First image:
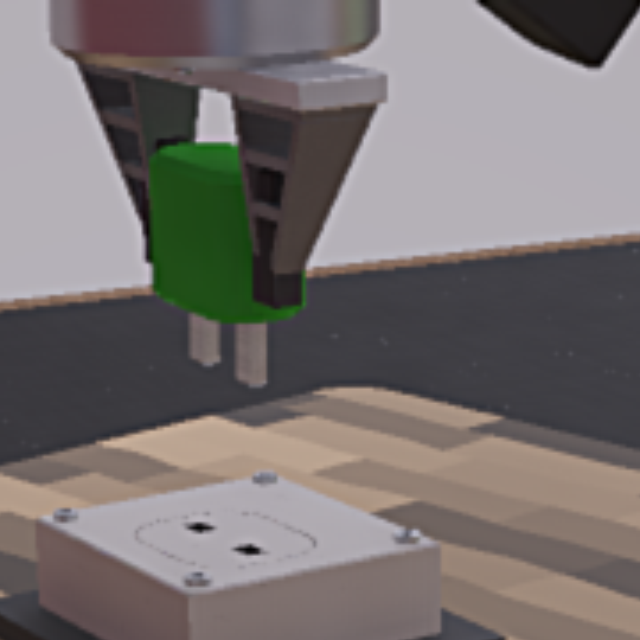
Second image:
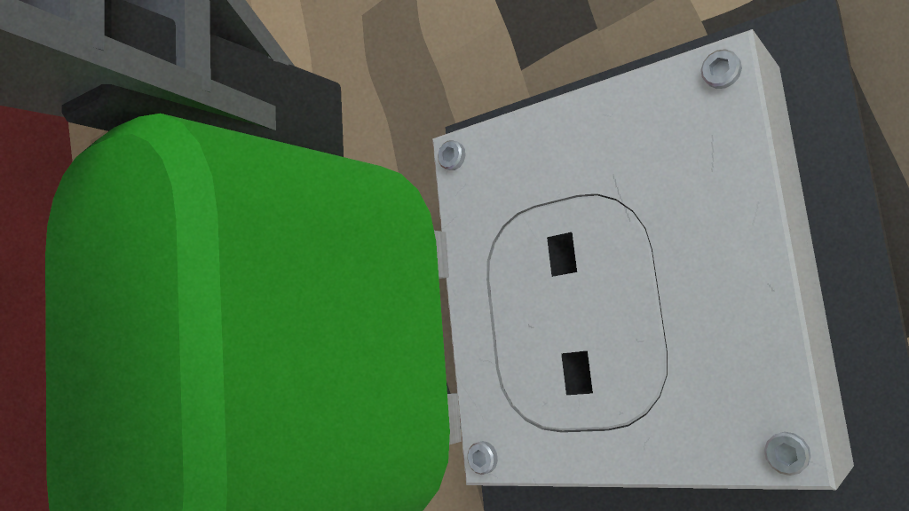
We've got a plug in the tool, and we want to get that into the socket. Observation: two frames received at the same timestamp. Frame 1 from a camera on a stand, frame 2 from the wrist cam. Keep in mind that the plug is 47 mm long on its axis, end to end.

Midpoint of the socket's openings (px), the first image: (224, 538)
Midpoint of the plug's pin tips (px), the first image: (228, 371)
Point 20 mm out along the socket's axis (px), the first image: (221, 453)
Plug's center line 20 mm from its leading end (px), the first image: (227, 282)
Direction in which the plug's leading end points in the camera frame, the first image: [0.00, 0.91, 0.41]
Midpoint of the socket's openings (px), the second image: (569, 312)
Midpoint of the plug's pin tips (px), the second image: (443, 335)
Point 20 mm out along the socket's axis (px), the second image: (513, 311)
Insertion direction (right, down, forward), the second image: [0.58, 0.08, 0.81]
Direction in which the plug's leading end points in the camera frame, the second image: [0.58, 0.05, 0.82]
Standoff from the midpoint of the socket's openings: 0.0395 m
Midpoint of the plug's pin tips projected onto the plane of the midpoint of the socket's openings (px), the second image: (572, 332)
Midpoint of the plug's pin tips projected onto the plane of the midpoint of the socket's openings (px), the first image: (232, 542)
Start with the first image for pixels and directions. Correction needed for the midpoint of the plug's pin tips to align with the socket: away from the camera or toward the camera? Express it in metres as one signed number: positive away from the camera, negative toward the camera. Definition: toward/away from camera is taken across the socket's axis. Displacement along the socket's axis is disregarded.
0.0030
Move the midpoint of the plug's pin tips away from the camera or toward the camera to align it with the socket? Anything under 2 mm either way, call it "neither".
Away
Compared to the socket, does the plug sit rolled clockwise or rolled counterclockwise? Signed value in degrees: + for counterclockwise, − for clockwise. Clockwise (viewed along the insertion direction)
-2.7
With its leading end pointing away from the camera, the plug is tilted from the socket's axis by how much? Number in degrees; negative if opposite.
1.0
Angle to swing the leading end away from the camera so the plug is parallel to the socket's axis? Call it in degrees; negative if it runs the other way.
-1.0
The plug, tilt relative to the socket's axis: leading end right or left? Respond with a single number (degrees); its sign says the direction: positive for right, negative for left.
-1.0
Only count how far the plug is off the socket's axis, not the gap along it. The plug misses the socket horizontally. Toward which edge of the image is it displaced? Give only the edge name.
right
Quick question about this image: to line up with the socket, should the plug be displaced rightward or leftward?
It should be displaced leftward.
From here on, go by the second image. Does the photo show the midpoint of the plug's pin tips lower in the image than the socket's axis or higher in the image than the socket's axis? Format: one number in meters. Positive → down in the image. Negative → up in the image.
0.0035
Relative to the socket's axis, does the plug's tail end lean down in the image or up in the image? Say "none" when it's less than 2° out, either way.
none
